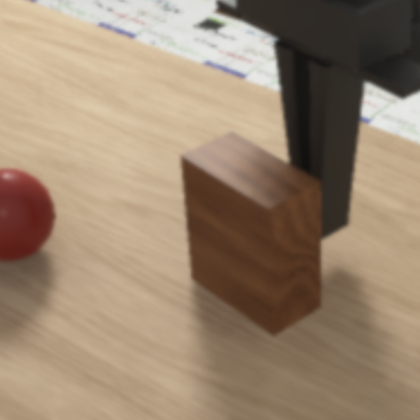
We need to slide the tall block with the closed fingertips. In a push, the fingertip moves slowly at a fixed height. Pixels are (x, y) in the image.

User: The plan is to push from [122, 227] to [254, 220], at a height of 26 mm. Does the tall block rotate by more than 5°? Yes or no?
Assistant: Yes
